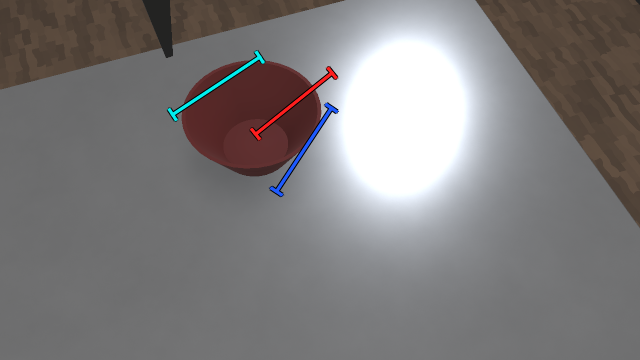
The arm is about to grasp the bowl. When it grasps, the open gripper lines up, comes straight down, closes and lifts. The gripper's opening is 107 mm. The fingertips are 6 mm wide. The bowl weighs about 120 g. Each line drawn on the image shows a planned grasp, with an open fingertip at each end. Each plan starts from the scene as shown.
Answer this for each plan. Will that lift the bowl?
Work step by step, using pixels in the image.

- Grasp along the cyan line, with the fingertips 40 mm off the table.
Open fingertips: [172, 114] and [259, 57]
Way in: clear.
The fingers overlap it by 14 mm from their tips.
They meet a corner or a slope.
That's too steep for friction to hold.
Answer: No.

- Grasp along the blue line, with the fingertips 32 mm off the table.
Open fingertips: [276, 191] and [331, 108]
Way in: clear.
The fingers overlap it by 22 mm from their tips.
They meet a corner or a slope.
That's too steep for friction to hold.
Answer: No.
